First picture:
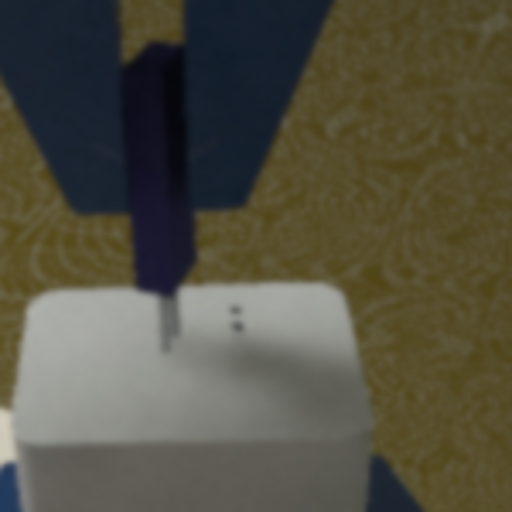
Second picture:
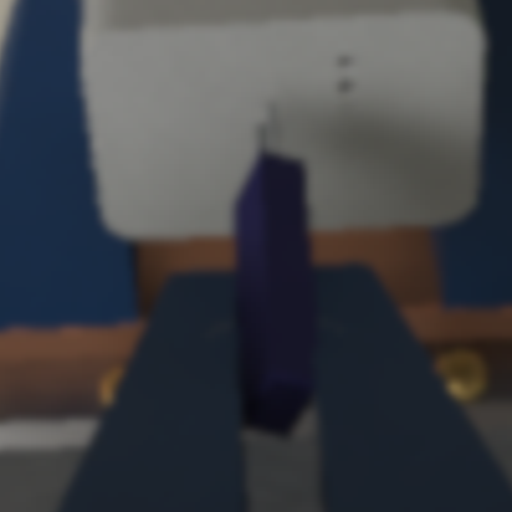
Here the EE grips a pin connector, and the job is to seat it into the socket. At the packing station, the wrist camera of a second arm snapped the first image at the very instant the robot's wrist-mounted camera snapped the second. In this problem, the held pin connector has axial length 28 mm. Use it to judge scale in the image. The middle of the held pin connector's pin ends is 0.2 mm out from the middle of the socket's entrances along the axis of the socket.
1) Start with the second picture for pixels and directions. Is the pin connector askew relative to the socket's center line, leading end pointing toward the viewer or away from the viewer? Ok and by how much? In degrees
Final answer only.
0°
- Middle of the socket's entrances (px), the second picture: (346, 75)

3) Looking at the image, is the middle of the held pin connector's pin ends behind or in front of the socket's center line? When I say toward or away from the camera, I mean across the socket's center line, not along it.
Behind

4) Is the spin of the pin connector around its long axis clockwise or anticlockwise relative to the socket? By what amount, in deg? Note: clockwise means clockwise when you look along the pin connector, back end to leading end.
Unclear from this view: probably between 47° clockwise and 12° clockwise. A closer look or another angle would help.
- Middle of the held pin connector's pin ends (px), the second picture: (265, 116)

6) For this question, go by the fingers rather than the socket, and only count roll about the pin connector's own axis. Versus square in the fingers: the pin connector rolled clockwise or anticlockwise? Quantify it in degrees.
Unclear from this view: somewhere between 52° clockwise and 17° clockwise. A closer look or another angle would help.
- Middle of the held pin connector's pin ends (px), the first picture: (170, 342)

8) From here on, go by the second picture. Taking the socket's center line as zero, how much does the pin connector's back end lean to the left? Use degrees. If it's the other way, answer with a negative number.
1
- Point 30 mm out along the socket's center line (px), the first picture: (239, 13)
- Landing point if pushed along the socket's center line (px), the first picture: (170, 343)
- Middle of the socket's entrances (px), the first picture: (238, 317)
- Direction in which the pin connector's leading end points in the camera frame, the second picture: [0.03, -0.60, 0.80]
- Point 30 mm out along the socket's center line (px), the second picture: (388, 390)
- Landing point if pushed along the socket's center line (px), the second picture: (265, 115)
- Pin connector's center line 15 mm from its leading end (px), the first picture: (162, 201)

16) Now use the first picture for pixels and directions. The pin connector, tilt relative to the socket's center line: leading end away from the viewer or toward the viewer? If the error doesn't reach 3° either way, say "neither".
neither

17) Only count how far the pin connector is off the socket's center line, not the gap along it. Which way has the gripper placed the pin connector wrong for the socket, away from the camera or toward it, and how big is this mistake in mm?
Toward the camera, 3.9 mm.
